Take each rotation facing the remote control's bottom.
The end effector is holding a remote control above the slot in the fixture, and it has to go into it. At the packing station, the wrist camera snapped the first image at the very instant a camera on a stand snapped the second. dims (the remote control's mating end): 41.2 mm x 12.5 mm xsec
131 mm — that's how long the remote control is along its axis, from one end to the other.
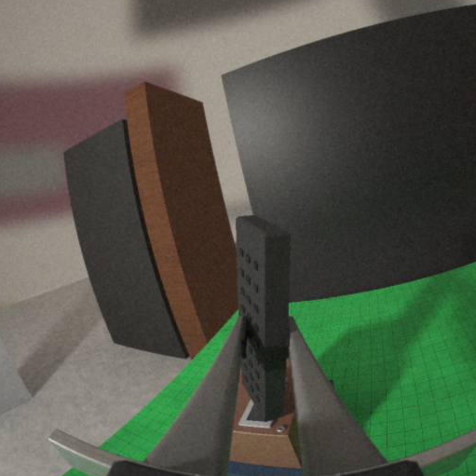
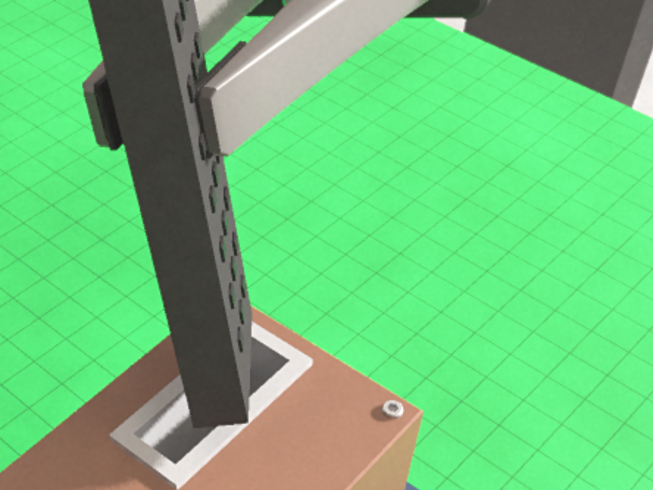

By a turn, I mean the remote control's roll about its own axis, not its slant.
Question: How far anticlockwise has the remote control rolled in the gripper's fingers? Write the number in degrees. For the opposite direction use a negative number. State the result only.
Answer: -23.5
